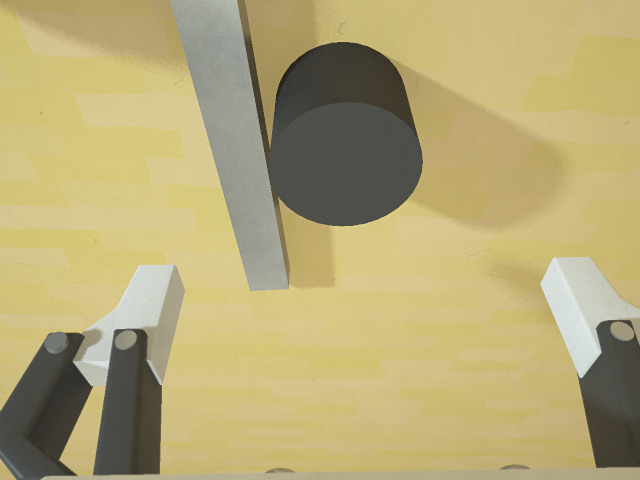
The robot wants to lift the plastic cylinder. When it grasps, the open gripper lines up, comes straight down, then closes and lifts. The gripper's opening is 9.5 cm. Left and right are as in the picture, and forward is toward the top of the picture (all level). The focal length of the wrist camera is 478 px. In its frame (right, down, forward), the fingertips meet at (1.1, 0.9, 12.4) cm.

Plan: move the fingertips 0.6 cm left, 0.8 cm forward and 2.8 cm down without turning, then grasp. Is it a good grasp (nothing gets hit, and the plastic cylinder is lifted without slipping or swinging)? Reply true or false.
false
